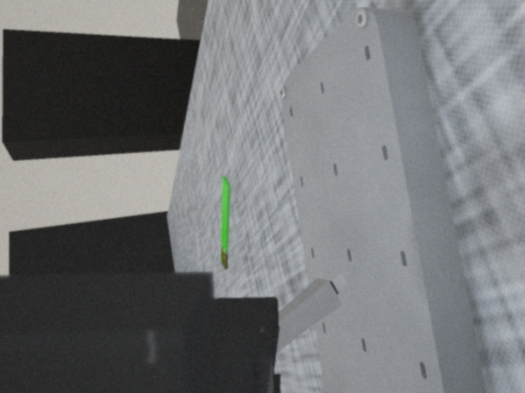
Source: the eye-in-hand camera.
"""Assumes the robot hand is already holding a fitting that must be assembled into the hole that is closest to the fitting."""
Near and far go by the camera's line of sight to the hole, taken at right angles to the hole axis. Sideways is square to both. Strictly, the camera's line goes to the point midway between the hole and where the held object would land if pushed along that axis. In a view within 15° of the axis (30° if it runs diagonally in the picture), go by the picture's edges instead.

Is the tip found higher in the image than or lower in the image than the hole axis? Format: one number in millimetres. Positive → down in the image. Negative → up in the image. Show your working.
Tip at (342, 280), hole at (403, 258)
Gap along the axis ≈ 21.8 mm
Pushed straight in, it lands at (410, 262)
Its miss has a component of 5.9 px down in the image
Scale that way ≈ 3.71 px/mm
Offset = 5.9 / 3.71 = 1.6 mm
Answer: 1.6

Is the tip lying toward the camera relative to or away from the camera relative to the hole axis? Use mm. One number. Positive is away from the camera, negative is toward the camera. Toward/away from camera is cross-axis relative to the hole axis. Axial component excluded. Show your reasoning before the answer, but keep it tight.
Tip at (342, 280), hole at (403, 258)
Gap along the axis ≈ 21.8 mm
Pushed straight in, it lands at (410, 262)
Its miss has a component of 5.4 px toward the camera
Scale that way ≈ 2.18 px/mm
Offset = 5.4 / 2.18 = 2.5 mm
Answer: -2.5

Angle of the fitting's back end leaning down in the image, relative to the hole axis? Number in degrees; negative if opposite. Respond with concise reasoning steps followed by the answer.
Tip at (342, 280)
10 mm back along its center line: (312, 304)
If it were straight, that would be at (307, 289)
The difference has a component of 16.1 px down in the image
At about 4.36 px/mm, that's 16.1 / 4.36 = 3.7 mm
Its back end leans asin(3.7 / 10) = 22° that way, so its tip points up in the image
Answer: 22
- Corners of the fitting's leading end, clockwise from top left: (337, 273), (341, 273), (348, 286), (344, 286)
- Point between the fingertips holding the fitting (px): (246, 351)
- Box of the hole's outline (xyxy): [400, 250, 406, 266]
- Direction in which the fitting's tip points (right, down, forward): [0.76, -0.45, 0.48]
